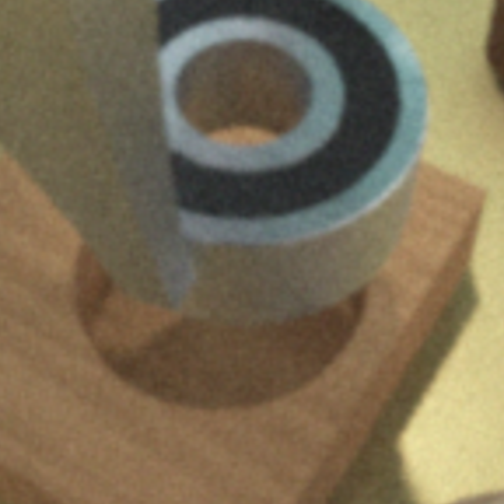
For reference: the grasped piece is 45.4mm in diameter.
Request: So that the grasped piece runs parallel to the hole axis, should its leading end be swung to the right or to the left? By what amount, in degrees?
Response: Right, 3 degrees

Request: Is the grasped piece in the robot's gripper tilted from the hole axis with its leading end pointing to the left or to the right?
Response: Left

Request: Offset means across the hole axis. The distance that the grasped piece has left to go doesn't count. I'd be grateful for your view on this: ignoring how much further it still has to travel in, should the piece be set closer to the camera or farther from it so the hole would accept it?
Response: farther

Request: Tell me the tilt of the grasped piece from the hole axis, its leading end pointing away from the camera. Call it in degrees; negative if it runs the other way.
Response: -2
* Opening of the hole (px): (220, 271)
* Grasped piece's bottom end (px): (242, 177)
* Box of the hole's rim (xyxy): [73, 152, 368, 409]
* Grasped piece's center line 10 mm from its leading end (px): (243, 130)
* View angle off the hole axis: 30 degrees
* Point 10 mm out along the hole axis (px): (217, 237)
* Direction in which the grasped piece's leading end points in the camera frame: [0.00, 0.60, 0.80]
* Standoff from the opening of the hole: 28 mm
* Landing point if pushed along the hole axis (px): (249, 279)
